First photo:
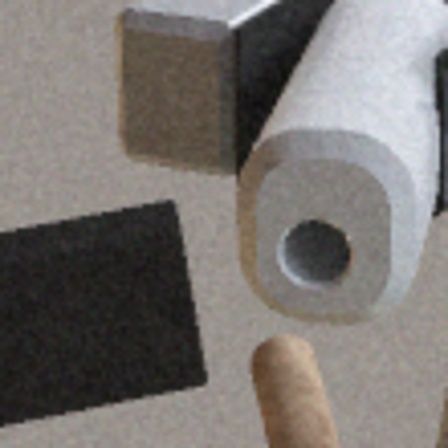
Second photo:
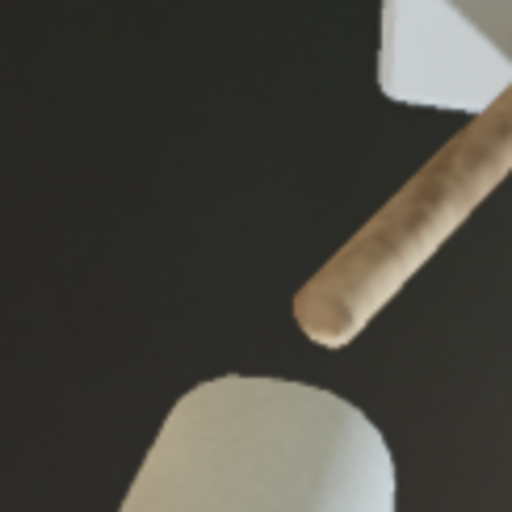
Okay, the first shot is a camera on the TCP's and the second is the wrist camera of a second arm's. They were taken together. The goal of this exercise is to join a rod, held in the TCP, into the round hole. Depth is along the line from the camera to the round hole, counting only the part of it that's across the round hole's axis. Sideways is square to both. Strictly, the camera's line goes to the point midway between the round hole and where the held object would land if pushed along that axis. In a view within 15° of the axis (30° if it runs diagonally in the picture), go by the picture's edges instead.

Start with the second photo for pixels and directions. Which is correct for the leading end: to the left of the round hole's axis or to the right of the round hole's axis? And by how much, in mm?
0.7 mm left

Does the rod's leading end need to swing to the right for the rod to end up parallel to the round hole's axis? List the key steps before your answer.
Leading end at x=318, y=320
30 mm back along its center line: x=500, y=134
If it were straight, that would be at x=389, y=151
The difference has a component of 95.4 px to the right
At about 12.22 px/mm, that's 95.4 / 12.22 = 7.8 mm
Its rear end leans asin(7.8 / 30) = 15° that way, so its leading end points to the left
=> yes

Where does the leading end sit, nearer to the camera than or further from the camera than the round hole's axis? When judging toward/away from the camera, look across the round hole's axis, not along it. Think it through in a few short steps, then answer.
The second photo: leading end at x=318, y=320, round hole at x=272, y=460
The first photo: leading end at x=281, y=357, round hole at x=315, y=254
Let g be the gap along the axis, d the offset away from the second photo's camera, and s the offset to the right in the second photo
s ≈ -0.7 mm
In the second photo it looks 10.4 mm out along the axis: 0.57 g - 0.82 d = 10.4
In the first photo it looks 0.5 mm across the axis (right is positive): -0.6 d + 0.8 s = 0.5
Solving: g = 15.7 mm, d = -1.8 mm
=> nearer

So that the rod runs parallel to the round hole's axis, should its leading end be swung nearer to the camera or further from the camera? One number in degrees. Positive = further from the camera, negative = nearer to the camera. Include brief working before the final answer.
Leading end at x=318, y=320
30 mm back along its center line: x=500, y=134
If it were straight, that would be at x=389, y=151
The difference has a component of 65.8 px nearer to the camera
At about 10.91 px/mm, that's 65.8 / 10.91 = 6.0 mm
Its rear end leans asin(6.0 / 30) = 12° that way, so its leading end points further from the camera
=> -12

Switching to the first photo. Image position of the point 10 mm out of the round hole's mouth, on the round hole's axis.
x=295, y=304

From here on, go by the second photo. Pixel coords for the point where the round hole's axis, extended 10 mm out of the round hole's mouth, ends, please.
x=303, y=383

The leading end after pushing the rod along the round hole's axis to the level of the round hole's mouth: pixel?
x=270, y=436

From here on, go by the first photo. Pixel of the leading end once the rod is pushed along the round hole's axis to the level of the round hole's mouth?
x=314, y=274
